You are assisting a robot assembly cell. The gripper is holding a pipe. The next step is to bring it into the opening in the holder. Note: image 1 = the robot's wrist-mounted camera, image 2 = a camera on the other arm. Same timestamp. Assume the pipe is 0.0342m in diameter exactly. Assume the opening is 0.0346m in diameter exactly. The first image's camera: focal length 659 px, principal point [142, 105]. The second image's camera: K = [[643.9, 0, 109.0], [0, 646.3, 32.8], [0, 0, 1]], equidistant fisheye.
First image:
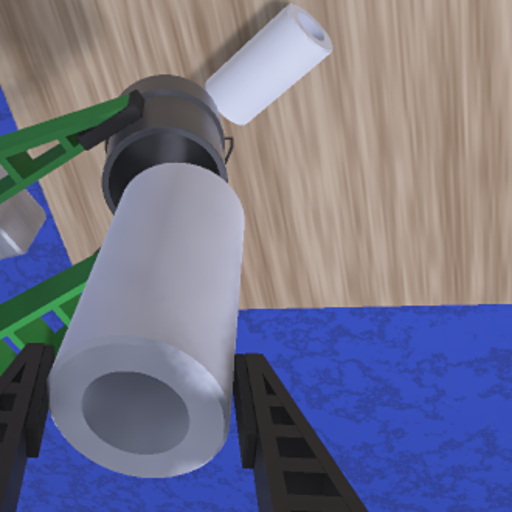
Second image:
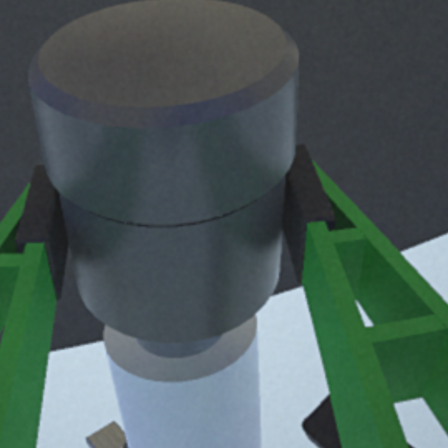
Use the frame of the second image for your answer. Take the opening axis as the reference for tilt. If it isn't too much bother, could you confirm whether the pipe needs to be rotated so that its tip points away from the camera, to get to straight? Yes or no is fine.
No
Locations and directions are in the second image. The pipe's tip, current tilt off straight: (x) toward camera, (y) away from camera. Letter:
y
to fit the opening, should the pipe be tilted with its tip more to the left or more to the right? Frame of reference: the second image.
right
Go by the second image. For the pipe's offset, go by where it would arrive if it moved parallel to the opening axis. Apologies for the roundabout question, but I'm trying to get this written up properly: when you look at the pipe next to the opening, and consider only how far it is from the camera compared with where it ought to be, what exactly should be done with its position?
Move it closer to the camera
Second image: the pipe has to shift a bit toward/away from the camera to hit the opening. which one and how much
toward, 5.1 mm
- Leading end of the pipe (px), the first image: [180, 218]
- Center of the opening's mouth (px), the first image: [164, 185]
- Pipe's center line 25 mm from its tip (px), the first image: [167, 275]
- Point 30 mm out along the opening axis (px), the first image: [164, 238]
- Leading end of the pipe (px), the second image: [179, 327]
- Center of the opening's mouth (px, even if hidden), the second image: [177, 266]
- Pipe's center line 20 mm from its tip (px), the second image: [187, 386]
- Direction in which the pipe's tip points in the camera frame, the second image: [-0.16, -0.95, -0.26]
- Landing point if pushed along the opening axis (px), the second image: [174, 248]
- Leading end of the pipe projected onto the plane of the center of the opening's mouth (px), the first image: [179, 177]
